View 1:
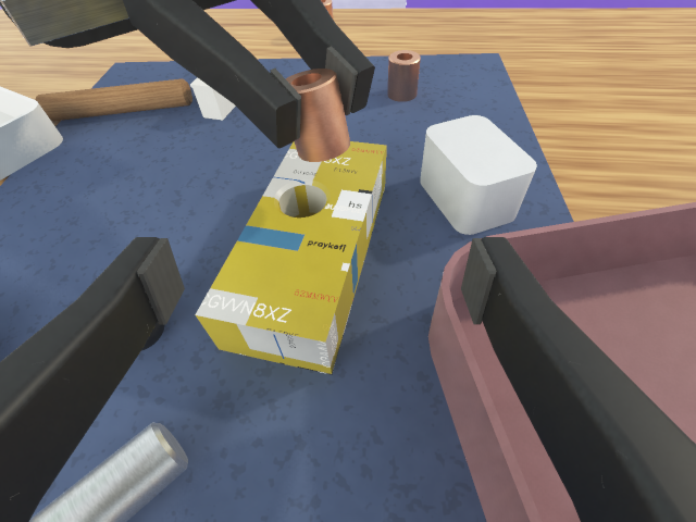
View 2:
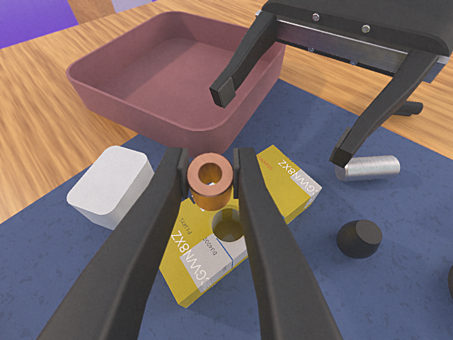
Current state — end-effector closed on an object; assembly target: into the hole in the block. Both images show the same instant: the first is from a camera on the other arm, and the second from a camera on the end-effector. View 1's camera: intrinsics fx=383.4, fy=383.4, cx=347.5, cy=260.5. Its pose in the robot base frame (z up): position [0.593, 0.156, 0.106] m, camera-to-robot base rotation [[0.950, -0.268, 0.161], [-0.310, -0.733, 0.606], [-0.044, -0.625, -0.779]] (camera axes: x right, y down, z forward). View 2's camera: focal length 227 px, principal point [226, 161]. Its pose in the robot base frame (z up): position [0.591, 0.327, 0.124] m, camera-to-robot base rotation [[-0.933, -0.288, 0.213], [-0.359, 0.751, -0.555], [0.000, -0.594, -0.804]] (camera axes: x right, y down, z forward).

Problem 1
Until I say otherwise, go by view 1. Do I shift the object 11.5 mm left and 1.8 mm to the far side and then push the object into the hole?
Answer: Not yet. Tilt the object's top 7° right and 9° to the near side, pivoting on its lower end. Then make that move, and guide it straight in.
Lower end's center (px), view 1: [324, 147]
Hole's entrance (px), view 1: [302, 197]
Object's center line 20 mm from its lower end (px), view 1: [310, 94]
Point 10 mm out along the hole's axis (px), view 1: [298, 179]
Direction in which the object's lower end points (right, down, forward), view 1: [0.19, 0.71, 0.68]
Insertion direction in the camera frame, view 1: [0.04, 0.63, 0.78]
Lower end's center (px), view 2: [211, 191]
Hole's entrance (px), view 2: [229, 223]
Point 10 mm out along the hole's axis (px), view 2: [229, 216]
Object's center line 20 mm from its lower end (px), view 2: [210, 177]
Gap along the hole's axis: 24.3 mm
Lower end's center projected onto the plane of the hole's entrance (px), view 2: [214, 211]
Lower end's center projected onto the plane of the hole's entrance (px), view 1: [329, 197]

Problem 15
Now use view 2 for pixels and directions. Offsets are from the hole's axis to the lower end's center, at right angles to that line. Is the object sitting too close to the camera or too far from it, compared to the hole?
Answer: Too far

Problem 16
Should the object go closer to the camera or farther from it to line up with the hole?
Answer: Closer
